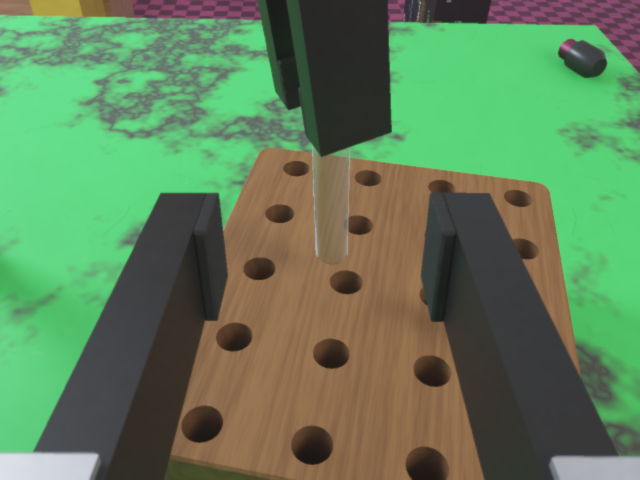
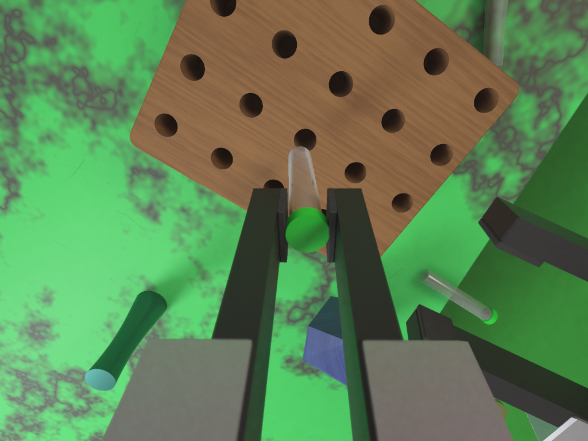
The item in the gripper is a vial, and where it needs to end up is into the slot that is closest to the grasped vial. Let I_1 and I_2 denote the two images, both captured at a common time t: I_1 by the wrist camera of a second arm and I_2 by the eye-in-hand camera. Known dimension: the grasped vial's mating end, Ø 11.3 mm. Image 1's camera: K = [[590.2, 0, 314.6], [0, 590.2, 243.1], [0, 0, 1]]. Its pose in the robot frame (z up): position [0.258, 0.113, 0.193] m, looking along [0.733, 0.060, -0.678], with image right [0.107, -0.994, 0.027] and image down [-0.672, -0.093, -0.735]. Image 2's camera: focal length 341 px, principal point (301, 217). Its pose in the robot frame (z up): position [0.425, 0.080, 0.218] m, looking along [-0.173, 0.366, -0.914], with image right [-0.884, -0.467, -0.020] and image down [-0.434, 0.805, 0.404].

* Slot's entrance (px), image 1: (346, 282)
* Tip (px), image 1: (331, 253)
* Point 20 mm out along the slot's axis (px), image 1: (349, 242)
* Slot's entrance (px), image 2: (305, 140)
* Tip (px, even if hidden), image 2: (299, 156)
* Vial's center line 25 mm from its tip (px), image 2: (301, 174)
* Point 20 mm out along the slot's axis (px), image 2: (304, 148)
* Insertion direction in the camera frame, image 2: [0.02, -0.40, 0.91]
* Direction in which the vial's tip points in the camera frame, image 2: [-0.04, -0.48, 0.88]
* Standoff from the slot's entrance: 14 mm
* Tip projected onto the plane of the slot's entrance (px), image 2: (300, 150)
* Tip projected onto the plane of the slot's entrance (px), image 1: (330, 280)
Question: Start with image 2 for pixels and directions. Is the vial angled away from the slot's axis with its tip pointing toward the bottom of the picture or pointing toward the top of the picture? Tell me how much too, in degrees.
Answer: 5 degrees up
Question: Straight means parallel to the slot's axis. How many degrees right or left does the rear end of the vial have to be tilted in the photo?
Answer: 3° left.
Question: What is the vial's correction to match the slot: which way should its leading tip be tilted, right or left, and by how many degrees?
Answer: Right, 3 degrees
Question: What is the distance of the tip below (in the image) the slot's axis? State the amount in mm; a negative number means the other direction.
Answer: 5
